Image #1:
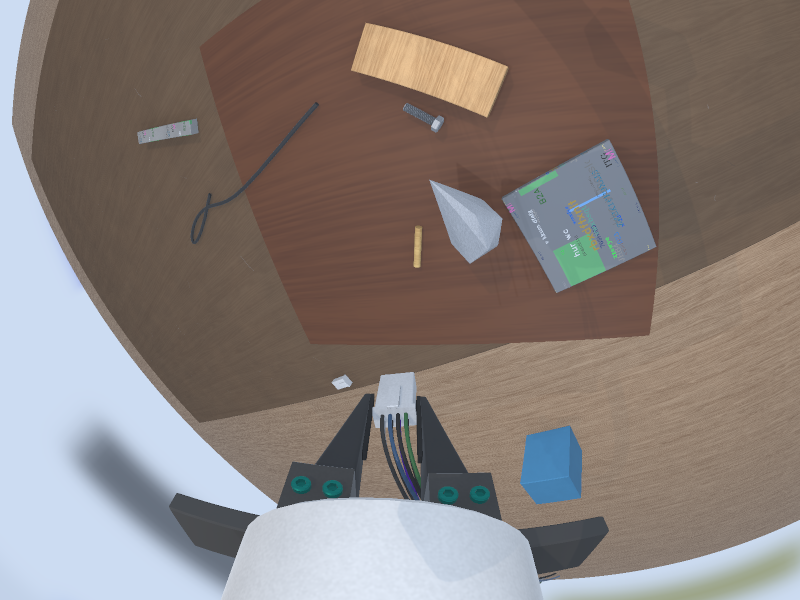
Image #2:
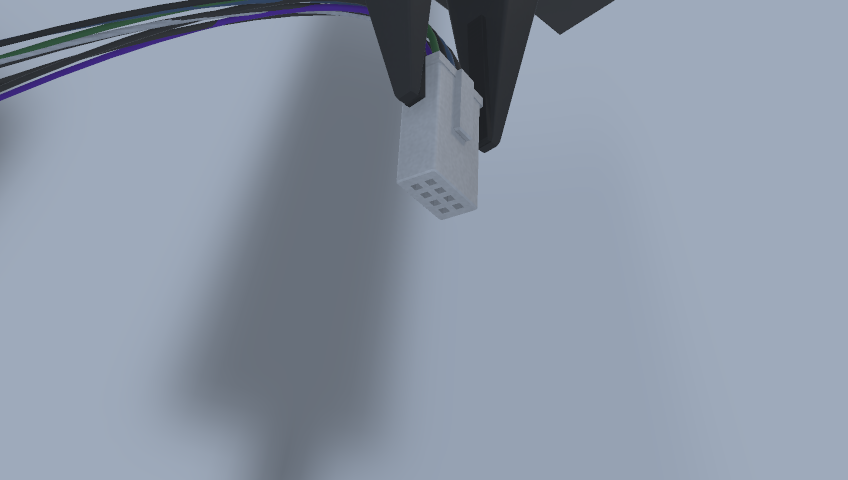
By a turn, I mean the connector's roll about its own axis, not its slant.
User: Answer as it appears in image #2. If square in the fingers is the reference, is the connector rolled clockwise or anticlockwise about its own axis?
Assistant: Clockwise
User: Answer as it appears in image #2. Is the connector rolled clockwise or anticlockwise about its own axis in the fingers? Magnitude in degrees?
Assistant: Clockwise, 11.6 degrees
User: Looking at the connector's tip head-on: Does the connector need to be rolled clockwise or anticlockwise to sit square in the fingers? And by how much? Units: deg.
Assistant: Anticlockwise, 11.6 degrees
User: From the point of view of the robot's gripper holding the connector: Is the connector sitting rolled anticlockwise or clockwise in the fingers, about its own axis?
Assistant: Anticlockwise
